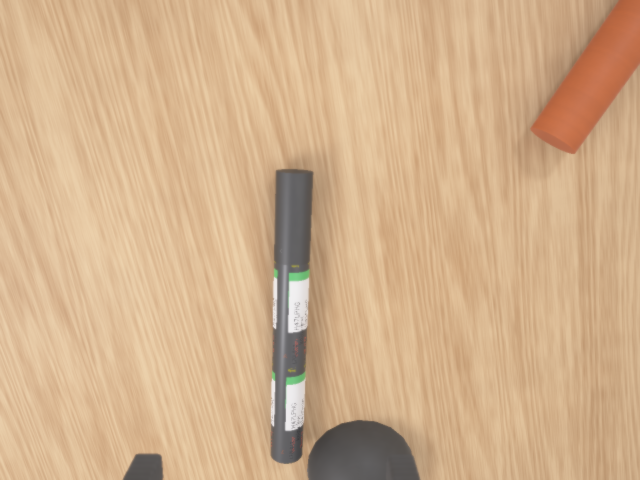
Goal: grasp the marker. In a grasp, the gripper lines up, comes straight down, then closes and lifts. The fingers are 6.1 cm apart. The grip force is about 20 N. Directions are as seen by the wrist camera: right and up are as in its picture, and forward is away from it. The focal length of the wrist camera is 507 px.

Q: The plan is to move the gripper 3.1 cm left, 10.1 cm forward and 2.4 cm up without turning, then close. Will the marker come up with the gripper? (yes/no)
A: no

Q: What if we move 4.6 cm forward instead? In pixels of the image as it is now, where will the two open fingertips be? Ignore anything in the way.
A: (202, 409) and (369, 409)

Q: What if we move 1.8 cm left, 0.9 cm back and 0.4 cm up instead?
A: (82, 466) and (321, 467)

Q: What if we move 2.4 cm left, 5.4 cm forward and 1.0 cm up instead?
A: (142, 375) and (303, 376)
